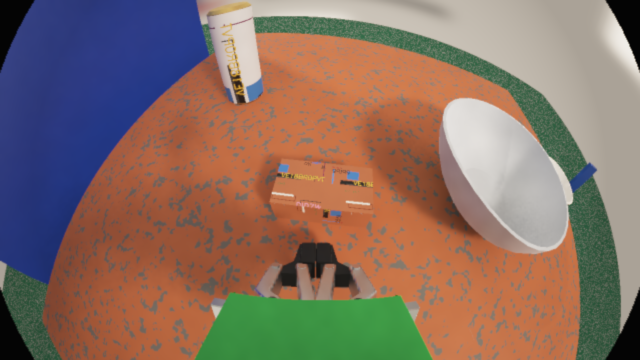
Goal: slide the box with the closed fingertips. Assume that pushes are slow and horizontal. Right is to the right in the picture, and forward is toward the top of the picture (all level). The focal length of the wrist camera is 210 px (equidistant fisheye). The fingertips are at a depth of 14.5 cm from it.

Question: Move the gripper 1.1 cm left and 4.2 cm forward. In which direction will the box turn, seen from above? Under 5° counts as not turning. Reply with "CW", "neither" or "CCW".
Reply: CW

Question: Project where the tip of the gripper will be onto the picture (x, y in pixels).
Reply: [302, 198]

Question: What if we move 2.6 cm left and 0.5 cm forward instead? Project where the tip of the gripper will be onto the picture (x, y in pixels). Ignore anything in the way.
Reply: [280, 242]

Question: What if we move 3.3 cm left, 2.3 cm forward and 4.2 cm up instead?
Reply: [261, 192]

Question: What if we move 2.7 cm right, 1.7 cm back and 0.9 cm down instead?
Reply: [352, 274]

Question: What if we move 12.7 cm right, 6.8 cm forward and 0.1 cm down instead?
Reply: [443, 176]

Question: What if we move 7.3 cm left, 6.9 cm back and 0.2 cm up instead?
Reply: [209, 332]
